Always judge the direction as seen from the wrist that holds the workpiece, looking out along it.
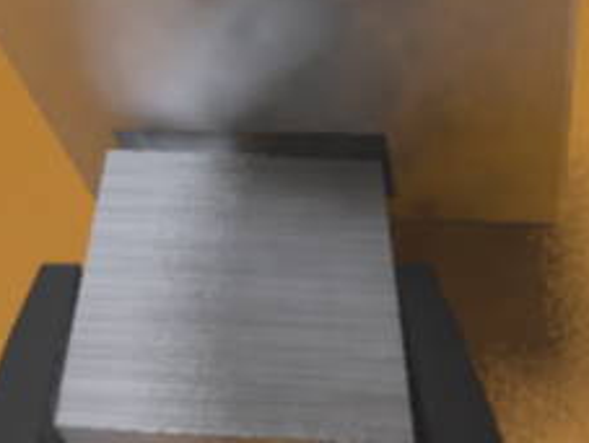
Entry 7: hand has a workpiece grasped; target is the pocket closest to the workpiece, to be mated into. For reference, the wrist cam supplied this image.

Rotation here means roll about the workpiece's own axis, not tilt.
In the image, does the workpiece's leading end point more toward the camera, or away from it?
away
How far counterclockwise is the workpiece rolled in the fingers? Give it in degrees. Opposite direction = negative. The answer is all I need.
0
